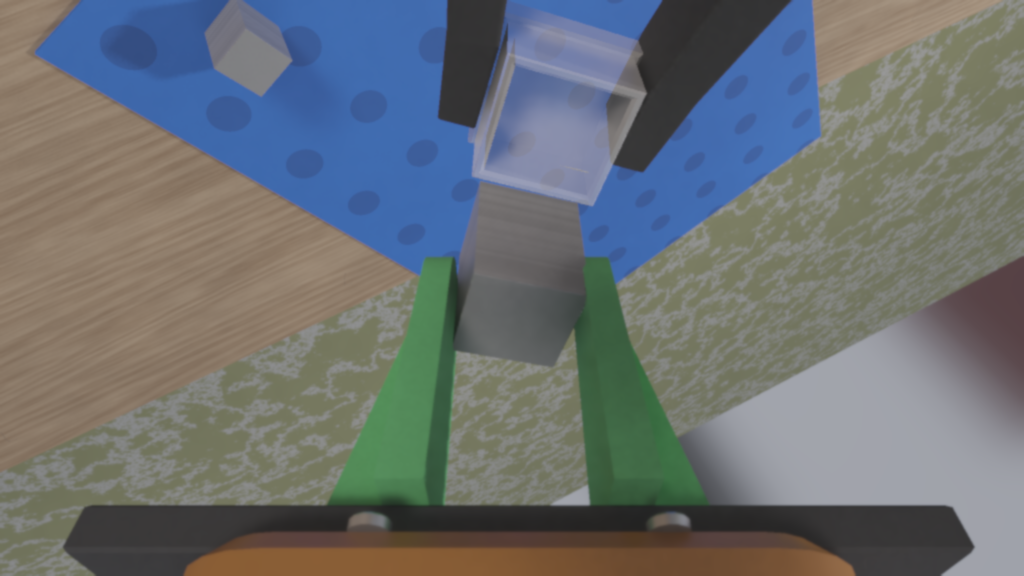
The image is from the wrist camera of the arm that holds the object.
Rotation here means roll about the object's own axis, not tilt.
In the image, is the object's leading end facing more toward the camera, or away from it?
away
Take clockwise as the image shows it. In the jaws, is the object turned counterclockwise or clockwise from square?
clockwise
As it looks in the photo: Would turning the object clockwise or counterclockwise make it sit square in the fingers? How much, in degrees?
15° counterclockwise
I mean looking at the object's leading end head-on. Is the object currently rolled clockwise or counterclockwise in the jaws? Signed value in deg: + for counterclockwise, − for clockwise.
15
